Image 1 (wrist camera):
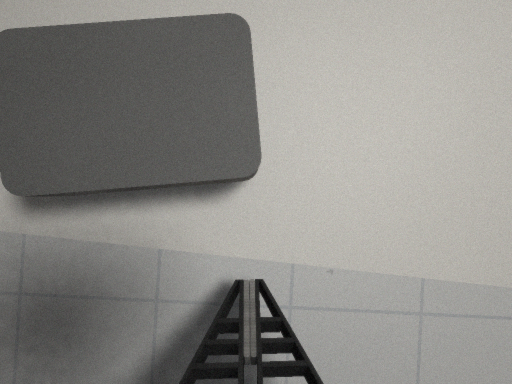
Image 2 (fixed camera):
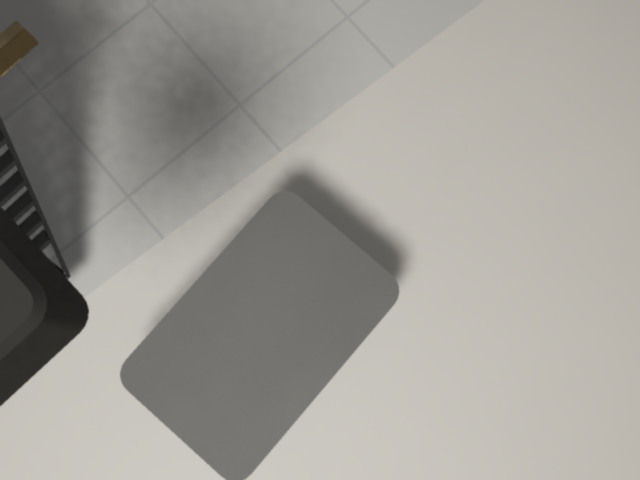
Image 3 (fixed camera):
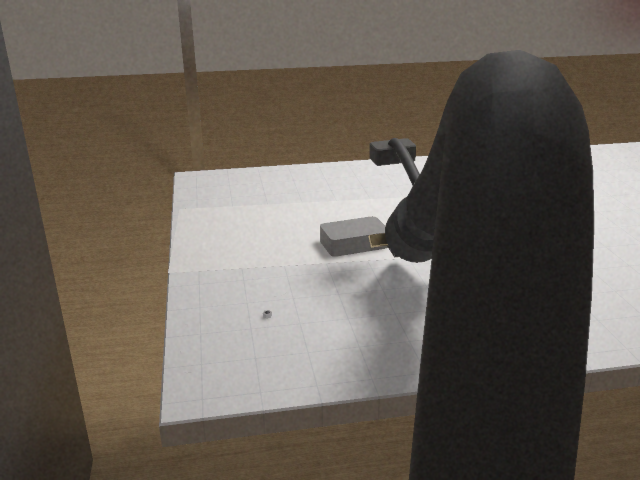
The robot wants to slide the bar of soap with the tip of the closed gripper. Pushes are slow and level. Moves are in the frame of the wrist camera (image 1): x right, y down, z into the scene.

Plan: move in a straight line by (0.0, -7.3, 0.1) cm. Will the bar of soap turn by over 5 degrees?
Yes.
